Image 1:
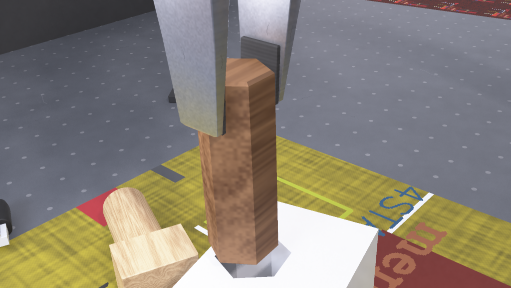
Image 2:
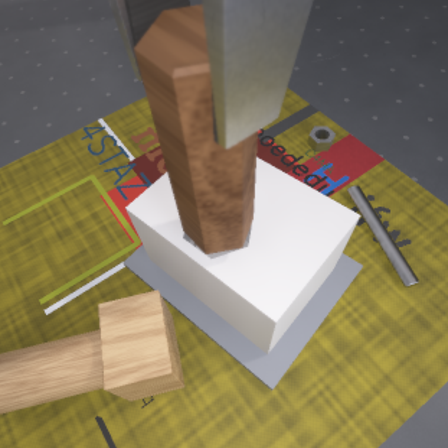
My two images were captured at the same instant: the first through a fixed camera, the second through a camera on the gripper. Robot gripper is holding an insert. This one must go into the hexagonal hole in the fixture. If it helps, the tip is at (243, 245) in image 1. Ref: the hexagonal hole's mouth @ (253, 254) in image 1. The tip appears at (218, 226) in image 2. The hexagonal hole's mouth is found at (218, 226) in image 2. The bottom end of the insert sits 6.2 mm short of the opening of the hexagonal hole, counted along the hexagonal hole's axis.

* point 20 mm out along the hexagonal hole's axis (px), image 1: (251, 217)
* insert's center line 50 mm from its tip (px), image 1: (237, 142)
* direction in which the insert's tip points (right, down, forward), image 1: [0.04, 0.88, 0.47]
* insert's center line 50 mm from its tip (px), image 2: (209, 134)
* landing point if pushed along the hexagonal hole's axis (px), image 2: (219, 234)
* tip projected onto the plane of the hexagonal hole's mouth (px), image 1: (243, 256)

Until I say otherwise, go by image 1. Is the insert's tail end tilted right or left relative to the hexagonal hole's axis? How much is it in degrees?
0°

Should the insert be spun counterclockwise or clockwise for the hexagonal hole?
Counterclockwise

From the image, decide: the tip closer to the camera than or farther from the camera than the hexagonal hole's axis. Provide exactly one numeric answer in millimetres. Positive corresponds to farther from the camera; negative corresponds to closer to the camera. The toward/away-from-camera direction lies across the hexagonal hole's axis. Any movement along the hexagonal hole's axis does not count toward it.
-1

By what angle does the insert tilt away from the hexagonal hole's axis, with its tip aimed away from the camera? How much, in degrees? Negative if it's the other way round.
0

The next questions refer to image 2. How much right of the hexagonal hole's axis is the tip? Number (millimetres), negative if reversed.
0

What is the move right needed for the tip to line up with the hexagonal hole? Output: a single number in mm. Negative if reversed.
0

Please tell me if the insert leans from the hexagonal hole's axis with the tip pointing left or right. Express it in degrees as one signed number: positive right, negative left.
0

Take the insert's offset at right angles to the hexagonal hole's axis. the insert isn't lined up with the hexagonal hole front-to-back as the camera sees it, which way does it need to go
back, away from the camera

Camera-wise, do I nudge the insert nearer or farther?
farther
